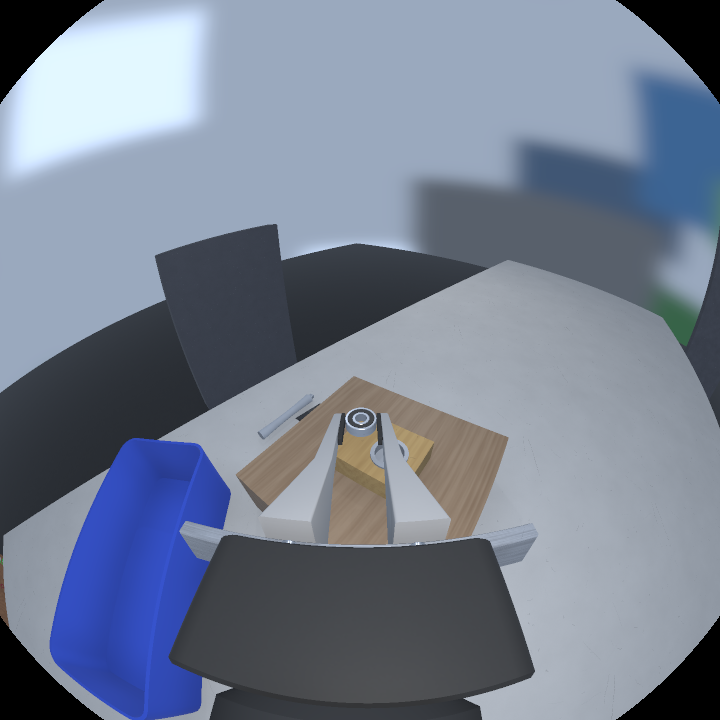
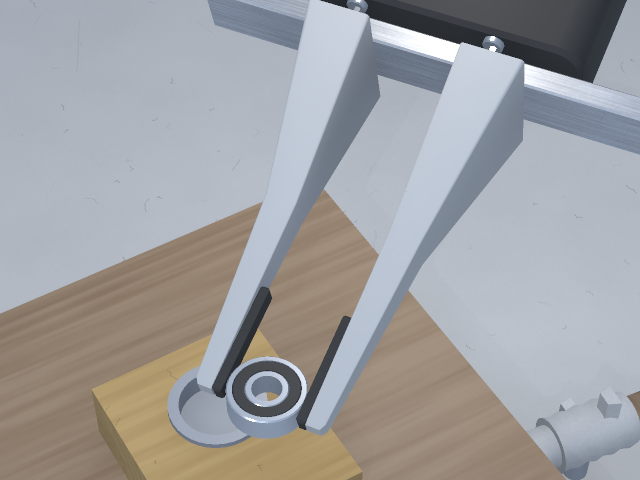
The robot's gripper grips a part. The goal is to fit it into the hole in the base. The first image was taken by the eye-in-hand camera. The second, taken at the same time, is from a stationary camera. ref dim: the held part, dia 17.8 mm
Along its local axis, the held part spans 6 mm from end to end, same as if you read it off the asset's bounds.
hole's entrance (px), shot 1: (389, 452)
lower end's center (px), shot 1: (361, 425)
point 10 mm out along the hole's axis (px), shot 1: (390, 442)
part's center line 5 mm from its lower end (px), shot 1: (360, 419)
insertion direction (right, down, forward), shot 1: [0.03, 0.83, 0.55]
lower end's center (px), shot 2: (267, 404)
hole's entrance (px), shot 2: (217, 402)
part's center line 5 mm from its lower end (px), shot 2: (266, 391)
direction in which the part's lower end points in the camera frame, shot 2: [0.00, 0.67, 0.74]
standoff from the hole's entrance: 17.6 mm
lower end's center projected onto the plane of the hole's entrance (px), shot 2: (269, 450)
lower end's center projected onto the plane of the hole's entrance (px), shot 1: (361, 444)
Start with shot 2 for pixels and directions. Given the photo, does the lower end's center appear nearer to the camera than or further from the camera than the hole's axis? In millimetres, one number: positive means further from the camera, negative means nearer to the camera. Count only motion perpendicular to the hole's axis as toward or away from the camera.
-14.2
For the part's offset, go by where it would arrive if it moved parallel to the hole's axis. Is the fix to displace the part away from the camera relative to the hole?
Yes
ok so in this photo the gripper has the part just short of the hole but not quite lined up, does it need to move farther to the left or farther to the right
farther to the left
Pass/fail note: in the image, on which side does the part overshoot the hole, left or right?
Right
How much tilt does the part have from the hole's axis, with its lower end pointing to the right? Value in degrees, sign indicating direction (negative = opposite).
0.0
